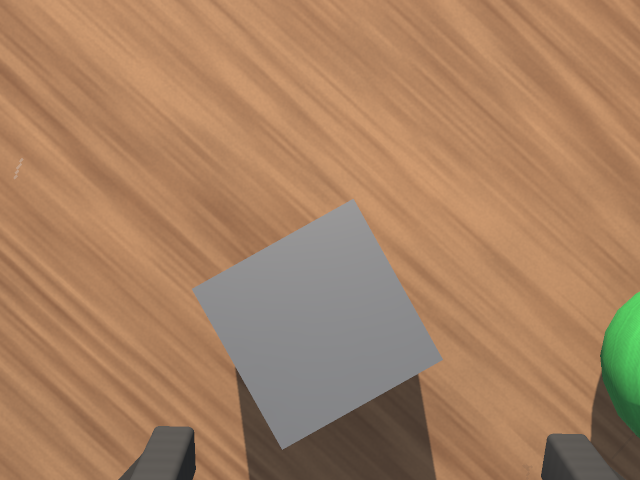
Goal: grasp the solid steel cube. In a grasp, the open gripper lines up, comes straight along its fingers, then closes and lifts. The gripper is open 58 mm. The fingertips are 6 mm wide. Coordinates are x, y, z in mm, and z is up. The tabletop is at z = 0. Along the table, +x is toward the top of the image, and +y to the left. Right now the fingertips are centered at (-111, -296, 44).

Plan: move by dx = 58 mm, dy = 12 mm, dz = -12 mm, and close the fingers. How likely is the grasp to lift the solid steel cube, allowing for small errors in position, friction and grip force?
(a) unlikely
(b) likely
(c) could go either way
a

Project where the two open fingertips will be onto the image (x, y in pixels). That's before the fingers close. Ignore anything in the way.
(147, 117) and (455, 125)

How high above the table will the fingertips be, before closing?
31 mm
